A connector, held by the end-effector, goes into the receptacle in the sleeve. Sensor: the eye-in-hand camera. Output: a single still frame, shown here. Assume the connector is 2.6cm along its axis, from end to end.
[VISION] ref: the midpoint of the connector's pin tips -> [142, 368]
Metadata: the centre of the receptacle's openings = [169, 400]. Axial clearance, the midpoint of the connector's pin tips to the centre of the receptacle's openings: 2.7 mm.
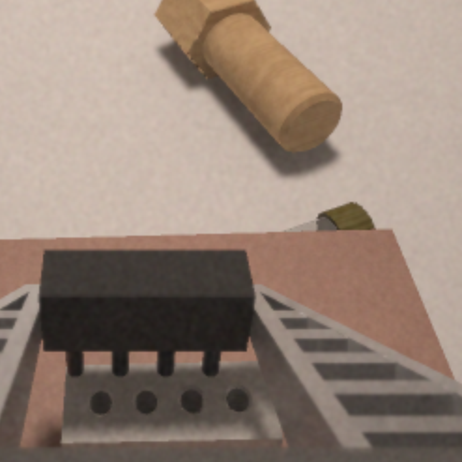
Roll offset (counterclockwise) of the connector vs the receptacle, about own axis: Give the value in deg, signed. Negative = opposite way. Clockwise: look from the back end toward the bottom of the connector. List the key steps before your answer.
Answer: Across its bottom, its midline runs from [67, 368] to [218, 368]
Matched to the receptacle, that would run from [67, 368] to [218, 368]
So it's rolled about 0°
Final answer: 0

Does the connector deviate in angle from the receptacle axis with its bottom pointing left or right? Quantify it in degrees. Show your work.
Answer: Bottom at [142, 368]
20 mm back along its center line: [145, 295]
If it were straight, that would be at [140, 304]
The difference has a component of 4.6 px right
At about 6.21 px/mm, that's 4.6 / 6.21 = 0.7 mm
Its back end leans asin(0.7 / 20) = 2° that way, so its bottom points left
Final answer: left, 2°

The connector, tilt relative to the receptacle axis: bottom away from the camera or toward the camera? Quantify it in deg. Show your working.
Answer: If it were straight, the connector would be seen about 27° from end-on
It's seen about 31° from end-on
Its back end leans 31 - 27 = 4° away from the camera, so its bottom points toward the camera
Final answer: toward, 4°

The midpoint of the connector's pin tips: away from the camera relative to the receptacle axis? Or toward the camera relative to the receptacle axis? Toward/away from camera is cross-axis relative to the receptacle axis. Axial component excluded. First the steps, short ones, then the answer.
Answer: Bottom at [142, 368], receptacle at [169, 400]
Gap along the axis ≈ 2.7 mm
Pushed straight in, it lands at [143, 376]
Its miss has a component of 23.6 px away from the camera
Scale that way ≈ 5.8 px/mm
Offset = 23.6 / 5.8 = 4.1 mm
Final answer: away

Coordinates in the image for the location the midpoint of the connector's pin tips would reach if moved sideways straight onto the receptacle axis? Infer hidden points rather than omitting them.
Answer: [169, 392]
